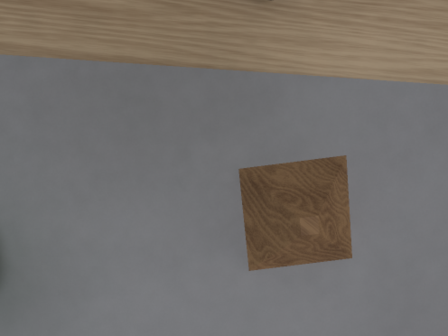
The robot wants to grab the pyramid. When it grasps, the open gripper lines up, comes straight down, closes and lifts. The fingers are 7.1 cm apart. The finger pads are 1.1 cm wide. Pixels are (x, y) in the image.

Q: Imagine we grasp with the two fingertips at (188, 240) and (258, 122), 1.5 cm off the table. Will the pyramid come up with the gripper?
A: No
